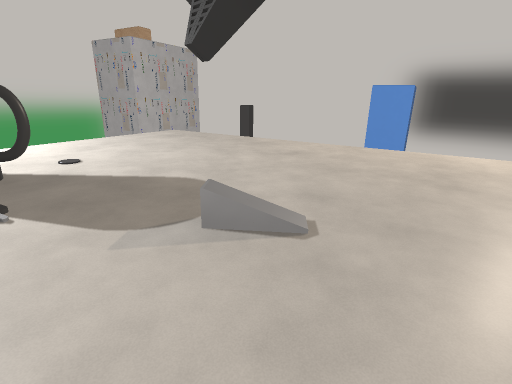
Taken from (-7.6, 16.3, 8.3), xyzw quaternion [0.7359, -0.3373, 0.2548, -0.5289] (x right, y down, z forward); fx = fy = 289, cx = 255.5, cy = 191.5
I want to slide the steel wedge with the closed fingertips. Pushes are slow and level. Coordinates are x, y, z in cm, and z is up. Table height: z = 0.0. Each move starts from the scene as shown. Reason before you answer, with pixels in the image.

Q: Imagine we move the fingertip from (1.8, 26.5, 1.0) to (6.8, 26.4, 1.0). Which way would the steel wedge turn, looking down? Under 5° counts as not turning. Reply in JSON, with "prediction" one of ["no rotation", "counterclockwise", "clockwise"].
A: Center of mass: (242, 210)
Path: (220, 241) to (277, 215)
Looking along the push, its line passes 2.3 cm right of the center of mass.
Pushing on the right turns it counterclockwise.
Answer: {"prediction": "counterclockwise"}

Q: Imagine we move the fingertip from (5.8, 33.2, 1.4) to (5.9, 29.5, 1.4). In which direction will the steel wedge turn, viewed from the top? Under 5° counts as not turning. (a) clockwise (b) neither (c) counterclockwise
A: Center of mass: (242, 210)
Path: (198, 190) to (233, 201)
Looking along the push, its line passes 0.1 cm right of the center of mass.
The fingertip meets that side 55° from head-on, so it slides along it, and the force ends up right of the center of mass.
That turns it counterclockwise.
Answer: c
